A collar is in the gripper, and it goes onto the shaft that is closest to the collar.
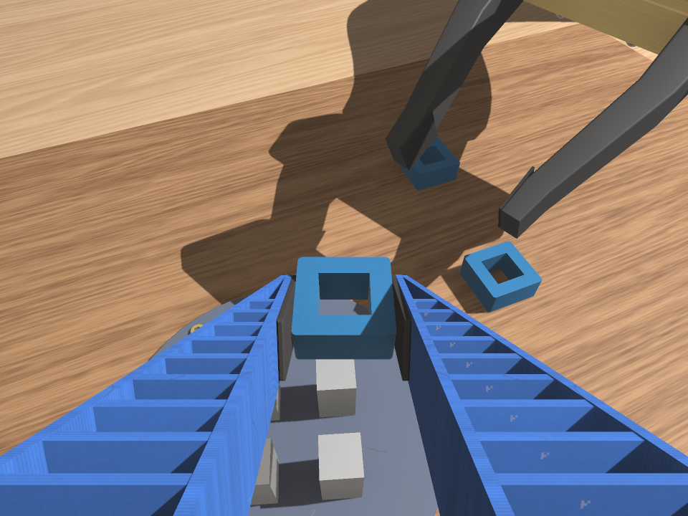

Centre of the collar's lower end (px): x=344, y=319
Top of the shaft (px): x=335, y=370
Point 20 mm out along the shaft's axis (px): x=334, y=343
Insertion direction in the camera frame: [0.00, 0.64, 0.77]
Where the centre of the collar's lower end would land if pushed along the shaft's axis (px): x=344, y=380
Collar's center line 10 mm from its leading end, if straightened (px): x=344, y=300
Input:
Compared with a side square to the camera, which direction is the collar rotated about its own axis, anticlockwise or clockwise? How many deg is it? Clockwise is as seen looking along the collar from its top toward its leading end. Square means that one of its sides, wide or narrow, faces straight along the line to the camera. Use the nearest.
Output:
0°
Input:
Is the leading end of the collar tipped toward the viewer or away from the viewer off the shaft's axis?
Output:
Toward
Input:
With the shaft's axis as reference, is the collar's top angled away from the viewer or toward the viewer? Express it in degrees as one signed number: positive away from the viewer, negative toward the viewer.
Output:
3
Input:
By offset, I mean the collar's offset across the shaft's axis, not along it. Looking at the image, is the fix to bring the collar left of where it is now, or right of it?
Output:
The fix is to bring it left.
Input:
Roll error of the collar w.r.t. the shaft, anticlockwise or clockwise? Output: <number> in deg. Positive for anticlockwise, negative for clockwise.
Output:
-4
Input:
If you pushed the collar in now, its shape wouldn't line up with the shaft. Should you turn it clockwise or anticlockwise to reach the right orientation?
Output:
Turn it anticlockwise.
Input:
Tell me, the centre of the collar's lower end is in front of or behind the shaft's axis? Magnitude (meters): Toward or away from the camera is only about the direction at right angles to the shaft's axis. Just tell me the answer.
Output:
In front, 0.0036 m
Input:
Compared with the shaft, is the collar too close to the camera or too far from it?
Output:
Too close
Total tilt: 3°
